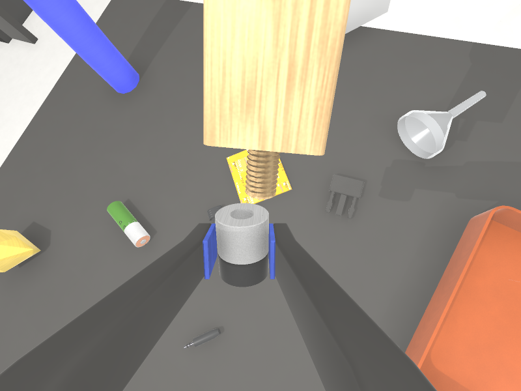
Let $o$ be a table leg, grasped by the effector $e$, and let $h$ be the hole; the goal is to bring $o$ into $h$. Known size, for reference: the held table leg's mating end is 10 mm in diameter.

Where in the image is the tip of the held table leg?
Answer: (260, 193)

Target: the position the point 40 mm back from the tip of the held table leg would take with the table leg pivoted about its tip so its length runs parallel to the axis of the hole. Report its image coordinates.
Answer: (259, 49)

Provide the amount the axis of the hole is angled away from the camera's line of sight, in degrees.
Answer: 63.6°

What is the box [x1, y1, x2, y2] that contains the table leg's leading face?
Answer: [245, 186, 275, 199]

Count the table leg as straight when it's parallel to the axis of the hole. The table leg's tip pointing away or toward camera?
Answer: away

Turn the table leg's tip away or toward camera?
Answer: toward

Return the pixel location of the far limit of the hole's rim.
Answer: (242, 208)

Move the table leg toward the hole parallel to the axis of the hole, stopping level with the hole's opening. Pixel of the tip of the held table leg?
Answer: (260, 255)

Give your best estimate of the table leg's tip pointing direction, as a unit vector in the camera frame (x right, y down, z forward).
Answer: [-0.08, 0.90, 0.43]

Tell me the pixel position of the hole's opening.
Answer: (242, 213)

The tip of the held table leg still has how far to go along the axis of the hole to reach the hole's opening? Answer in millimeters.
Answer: 23.5 mm

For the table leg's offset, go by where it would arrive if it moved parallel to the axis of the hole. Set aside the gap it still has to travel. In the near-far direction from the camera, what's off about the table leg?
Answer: It's too near the camera.

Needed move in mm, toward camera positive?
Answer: -32.8 mm

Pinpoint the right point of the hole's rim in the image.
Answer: (253, 213)

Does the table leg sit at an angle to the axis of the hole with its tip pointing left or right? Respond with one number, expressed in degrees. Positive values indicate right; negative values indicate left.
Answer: -4.7

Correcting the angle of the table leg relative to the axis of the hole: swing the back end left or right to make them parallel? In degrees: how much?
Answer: Left, 4.7°

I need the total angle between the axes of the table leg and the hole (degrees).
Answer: 5.6°
